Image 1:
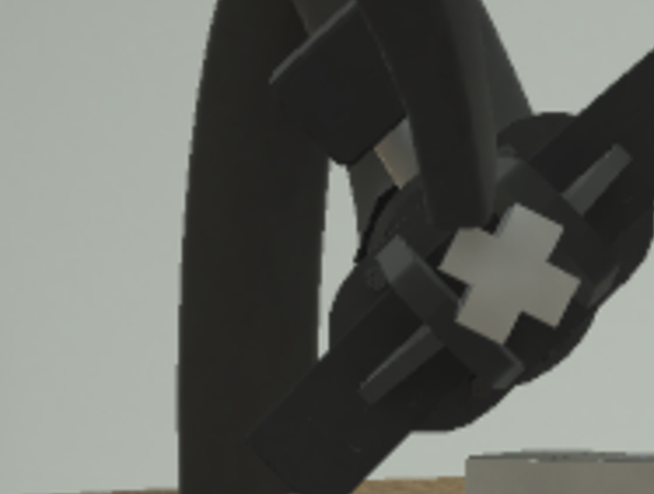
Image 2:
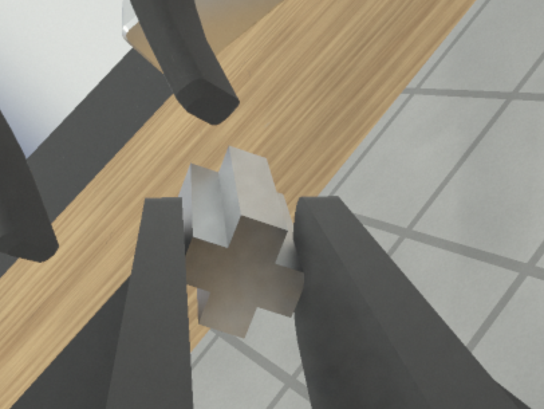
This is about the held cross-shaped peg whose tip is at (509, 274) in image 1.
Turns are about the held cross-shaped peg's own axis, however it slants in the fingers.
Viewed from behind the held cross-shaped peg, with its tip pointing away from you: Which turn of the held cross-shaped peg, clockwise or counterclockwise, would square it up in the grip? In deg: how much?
Counterclockwise, 20°

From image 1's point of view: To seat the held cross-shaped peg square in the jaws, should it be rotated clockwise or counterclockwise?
Clockwise

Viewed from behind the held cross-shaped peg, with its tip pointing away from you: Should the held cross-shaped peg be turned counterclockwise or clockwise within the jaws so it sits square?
Counterclockwise

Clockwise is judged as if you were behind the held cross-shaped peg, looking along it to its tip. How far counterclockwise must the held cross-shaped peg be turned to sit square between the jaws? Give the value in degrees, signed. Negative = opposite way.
20

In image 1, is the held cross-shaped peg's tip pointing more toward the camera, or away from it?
Toward
